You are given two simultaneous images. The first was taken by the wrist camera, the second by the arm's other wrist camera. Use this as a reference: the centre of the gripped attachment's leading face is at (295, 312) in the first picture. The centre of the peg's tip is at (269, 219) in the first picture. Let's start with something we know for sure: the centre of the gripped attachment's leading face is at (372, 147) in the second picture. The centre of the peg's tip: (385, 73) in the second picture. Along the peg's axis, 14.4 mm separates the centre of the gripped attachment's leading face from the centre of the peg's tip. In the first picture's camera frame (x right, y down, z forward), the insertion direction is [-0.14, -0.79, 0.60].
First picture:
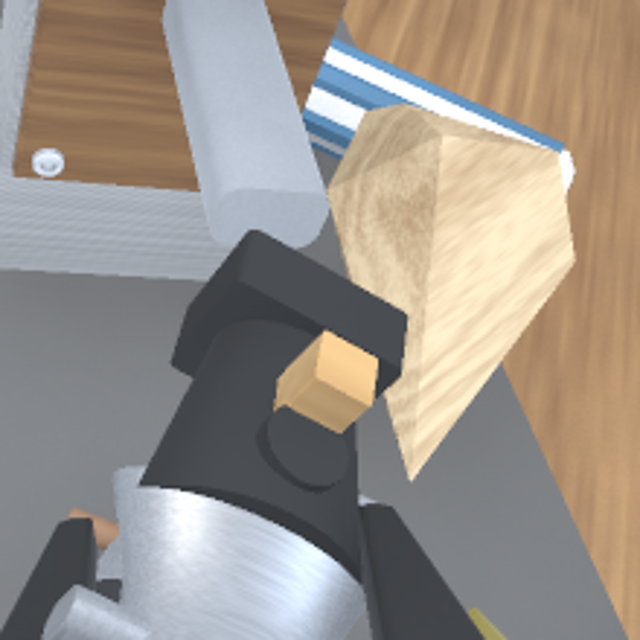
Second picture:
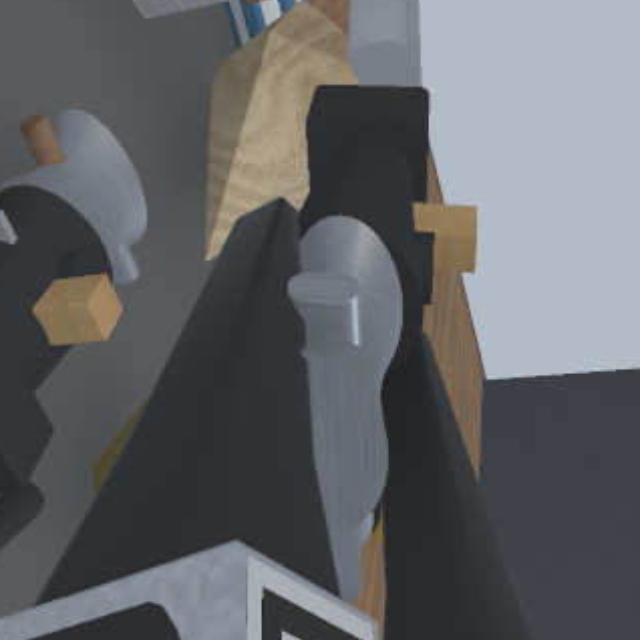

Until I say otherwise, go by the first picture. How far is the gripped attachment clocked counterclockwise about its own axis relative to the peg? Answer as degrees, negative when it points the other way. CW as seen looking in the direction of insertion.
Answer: -13.6

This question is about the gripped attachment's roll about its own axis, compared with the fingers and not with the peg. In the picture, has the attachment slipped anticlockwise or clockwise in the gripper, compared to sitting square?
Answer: clockwise

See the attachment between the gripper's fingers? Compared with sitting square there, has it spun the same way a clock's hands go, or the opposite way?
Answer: It has spun the same way as a clock's hands, by 30.7°.

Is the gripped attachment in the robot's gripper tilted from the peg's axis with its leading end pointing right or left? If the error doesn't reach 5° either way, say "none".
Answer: right

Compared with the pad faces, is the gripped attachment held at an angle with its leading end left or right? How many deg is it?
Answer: 13.6° right

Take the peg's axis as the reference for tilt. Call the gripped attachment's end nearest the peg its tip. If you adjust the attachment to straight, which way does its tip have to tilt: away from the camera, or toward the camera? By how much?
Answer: Toward the camera, 11.0 degrees

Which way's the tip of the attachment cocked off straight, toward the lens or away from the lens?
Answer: Away

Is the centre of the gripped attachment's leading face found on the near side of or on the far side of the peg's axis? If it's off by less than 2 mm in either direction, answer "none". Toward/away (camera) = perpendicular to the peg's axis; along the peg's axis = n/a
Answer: far side

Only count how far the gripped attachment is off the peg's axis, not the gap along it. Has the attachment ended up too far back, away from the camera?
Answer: Yes
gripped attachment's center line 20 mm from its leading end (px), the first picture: (270, 427)
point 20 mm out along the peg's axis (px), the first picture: (300, 332)
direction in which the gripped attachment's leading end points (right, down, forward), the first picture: [0.22, -0.72, 0.66]
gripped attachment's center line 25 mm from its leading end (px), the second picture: (356, 242)
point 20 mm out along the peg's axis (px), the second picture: (385, 168)
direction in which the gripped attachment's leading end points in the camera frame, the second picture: [0.16, -0.55, 0.82]
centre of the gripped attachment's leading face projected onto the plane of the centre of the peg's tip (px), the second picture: (373, 80)
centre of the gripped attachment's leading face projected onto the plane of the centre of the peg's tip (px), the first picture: (273, 233)

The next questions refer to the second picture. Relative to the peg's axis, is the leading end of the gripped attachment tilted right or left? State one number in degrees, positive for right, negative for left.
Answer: 5.0
